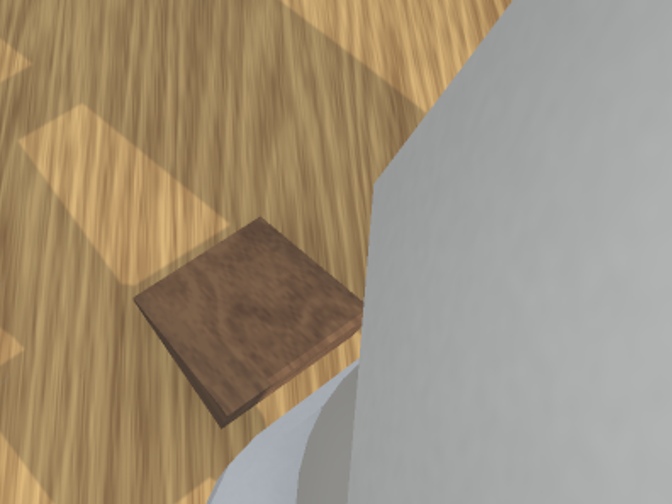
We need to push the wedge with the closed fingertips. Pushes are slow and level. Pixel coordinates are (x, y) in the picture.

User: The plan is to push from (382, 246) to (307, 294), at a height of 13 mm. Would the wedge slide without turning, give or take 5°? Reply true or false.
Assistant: true
